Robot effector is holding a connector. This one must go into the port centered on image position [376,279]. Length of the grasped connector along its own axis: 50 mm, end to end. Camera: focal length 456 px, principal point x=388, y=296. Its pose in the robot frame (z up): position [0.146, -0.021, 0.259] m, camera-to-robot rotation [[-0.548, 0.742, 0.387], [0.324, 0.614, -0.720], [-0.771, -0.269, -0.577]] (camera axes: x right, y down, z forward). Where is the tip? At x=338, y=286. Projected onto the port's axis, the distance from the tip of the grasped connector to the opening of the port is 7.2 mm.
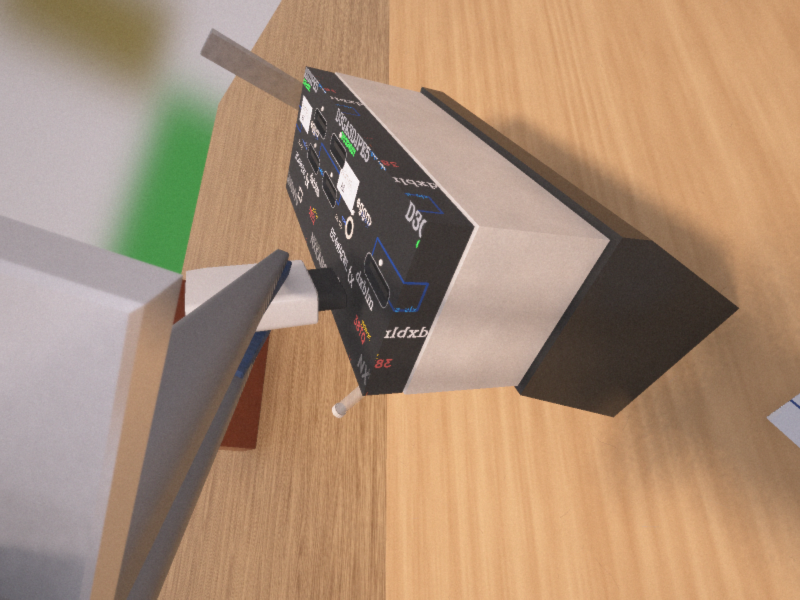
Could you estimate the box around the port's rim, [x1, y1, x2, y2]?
[364, 253, 389, 306]
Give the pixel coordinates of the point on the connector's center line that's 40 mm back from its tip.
x=220, y=299
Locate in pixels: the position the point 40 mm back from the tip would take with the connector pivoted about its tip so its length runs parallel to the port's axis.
x=220, y=283
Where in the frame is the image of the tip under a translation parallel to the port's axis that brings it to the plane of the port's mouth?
x=357, y=287
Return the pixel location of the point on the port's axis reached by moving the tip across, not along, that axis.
x=355, y=278
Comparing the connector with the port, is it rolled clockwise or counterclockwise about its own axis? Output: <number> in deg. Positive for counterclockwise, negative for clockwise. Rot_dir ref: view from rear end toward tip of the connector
10.3
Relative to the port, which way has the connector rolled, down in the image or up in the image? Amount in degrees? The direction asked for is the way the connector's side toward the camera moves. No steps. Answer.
Up, 10.3°
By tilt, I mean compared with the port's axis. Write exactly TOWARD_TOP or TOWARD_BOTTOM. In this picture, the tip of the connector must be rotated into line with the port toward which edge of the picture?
TOWARD_BOTTOM
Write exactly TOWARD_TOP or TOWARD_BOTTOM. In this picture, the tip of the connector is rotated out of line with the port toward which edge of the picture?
TOWARD_TOP
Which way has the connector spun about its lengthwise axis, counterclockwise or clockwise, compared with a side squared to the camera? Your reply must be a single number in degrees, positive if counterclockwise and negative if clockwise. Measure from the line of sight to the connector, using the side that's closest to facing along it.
-28.1
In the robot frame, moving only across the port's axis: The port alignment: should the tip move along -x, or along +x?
-x
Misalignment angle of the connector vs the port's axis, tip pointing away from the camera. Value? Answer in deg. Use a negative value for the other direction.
-5.5
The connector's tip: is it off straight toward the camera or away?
Toward, by 5.5°.
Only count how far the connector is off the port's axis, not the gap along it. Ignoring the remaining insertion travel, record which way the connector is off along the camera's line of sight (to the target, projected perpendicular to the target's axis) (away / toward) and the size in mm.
Away, 17.1 mm
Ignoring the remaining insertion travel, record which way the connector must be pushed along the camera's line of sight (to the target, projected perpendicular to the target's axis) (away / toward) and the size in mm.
Toward, 17.1 mm
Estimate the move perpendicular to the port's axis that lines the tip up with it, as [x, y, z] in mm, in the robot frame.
[-11.8, 12.1, 3.9]
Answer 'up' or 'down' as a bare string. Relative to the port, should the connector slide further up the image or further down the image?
up
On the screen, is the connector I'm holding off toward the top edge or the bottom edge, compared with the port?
bottom
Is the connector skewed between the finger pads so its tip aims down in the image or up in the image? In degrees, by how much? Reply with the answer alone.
Up, 17.9°
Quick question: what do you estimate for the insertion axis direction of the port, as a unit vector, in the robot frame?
[-0.32, 0.00, -0.95]
